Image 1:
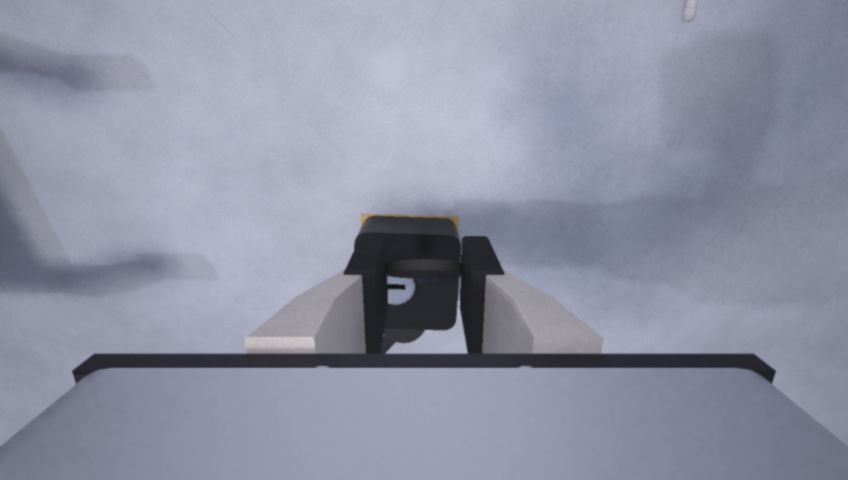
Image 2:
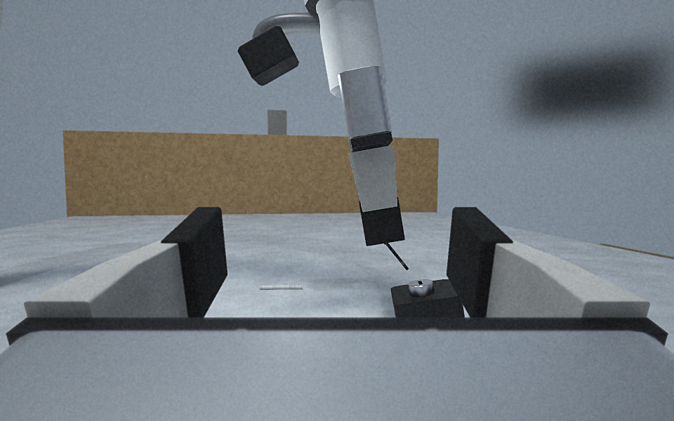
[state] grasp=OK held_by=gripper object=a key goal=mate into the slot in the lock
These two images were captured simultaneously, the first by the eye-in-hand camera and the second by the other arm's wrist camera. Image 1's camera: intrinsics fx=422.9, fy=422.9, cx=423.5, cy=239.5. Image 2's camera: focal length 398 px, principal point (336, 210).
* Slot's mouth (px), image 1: (394, 286)
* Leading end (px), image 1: (424, 281)
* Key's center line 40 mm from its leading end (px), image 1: (423, 268)
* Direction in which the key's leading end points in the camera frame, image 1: [0.01, 0.19, 0.98]
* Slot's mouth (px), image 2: (420, 282)
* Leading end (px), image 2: (407, 269)
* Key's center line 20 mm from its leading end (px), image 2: (390, 248)
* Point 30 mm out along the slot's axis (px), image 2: (413, 240)
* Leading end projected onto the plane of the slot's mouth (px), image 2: (409, 279)
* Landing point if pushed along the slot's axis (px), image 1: (424, 273)

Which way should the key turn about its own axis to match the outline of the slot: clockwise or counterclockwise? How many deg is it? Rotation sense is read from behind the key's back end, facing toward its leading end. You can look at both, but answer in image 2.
Clockwise, 2°

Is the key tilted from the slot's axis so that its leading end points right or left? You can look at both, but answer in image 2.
Right

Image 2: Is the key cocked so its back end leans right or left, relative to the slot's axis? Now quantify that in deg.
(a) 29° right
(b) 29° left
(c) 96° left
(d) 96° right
b

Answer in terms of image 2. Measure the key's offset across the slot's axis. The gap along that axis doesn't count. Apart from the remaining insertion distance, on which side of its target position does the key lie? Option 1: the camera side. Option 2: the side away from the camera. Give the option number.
2

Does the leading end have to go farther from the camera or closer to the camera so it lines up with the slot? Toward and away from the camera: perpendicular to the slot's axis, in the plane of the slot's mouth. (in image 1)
Farther

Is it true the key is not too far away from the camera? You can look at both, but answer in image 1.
Yes
